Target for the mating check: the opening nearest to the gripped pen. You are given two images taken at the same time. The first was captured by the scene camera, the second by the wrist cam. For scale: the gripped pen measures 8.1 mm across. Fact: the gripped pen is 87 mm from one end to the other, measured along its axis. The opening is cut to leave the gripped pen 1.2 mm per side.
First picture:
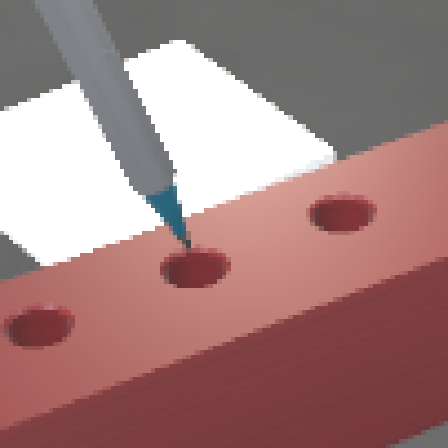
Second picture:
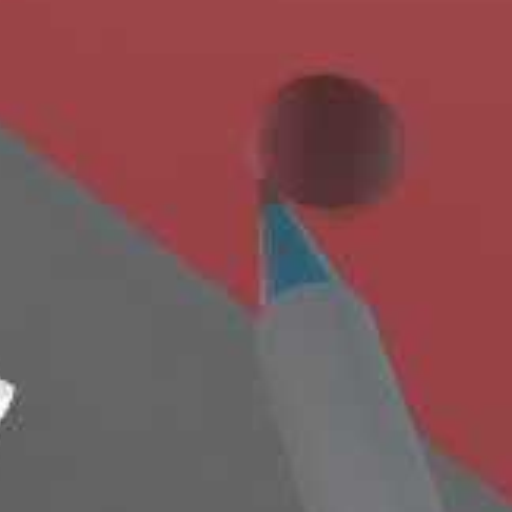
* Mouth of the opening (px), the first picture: (194, 267)
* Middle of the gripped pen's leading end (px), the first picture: (189, 248)
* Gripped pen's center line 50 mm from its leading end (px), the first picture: (81, 36)
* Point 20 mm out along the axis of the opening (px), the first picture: (184, 170)
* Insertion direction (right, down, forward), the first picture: [-0.04, 0.78, 0.63]
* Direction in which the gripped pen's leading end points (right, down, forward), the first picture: [0.19, 0.64, 0.75]
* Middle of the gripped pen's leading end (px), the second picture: (264, 183)
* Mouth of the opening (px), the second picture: (325, 147)
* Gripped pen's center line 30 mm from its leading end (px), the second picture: (353, 450)
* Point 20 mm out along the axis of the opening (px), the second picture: (318, 268)
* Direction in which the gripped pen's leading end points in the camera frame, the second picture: [-0.28, -0.71, 0.64]
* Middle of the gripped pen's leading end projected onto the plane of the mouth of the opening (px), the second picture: (264, 181)
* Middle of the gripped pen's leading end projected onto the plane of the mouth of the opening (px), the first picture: (189, 249)
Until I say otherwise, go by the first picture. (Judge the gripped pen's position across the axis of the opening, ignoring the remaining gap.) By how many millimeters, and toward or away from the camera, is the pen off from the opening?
5.3 mm away from the camera.
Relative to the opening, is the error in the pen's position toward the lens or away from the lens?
Away from the lens
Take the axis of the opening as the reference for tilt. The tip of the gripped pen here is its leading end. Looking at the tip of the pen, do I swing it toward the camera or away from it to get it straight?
Toward
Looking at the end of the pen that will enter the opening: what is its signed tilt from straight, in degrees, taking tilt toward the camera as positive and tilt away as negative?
-7.7°
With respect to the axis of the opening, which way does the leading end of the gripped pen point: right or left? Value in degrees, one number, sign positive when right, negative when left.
15.2
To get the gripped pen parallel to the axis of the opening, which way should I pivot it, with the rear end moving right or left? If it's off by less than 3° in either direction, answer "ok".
Right
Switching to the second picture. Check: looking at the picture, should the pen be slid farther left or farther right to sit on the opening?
Farther right
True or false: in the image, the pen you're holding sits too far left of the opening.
True
